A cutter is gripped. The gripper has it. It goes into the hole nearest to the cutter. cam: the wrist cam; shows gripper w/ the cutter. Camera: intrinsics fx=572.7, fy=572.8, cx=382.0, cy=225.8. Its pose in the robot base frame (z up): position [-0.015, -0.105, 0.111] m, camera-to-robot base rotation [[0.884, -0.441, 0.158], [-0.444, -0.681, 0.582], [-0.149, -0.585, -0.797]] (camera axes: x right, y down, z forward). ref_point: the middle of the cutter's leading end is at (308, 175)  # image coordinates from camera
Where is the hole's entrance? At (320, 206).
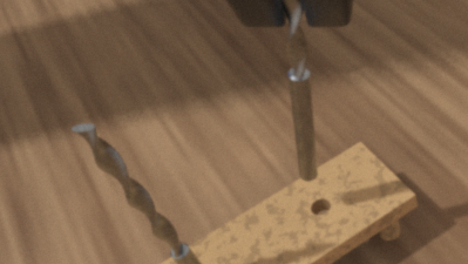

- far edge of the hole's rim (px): (317, 199)
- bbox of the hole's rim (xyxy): [310, 198, 330, 215]
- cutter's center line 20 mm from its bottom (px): (301, 101)
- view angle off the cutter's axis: 41°
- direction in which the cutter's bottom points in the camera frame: [-0.04, 0.59, 0.81]
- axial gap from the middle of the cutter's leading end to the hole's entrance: 10.6 mm
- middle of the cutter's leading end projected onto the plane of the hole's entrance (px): (320, 206)
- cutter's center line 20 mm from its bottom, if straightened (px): (280, 101)
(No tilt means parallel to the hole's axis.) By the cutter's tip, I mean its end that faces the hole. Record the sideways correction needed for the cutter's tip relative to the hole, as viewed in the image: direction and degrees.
Right, 10°
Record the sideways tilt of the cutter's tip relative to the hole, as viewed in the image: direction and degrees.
Left, 10°
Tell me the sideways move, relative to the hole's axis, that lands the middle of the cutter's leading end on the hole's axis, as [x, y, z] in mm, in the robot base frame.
[0.0, 0.0, 0.0]
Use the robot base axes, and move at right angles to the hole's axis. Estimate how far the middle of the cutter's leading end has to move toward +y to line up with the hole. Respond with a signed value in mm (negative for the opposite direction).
0.0
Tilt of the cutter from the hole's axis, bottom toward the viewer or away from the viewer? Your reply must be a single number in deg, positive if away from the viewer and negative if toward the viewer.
4
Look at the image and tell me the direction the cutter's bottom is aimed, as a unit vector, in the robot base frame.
[-0.17, 0.09, -0.98]
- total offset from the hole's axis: 0.0 mm
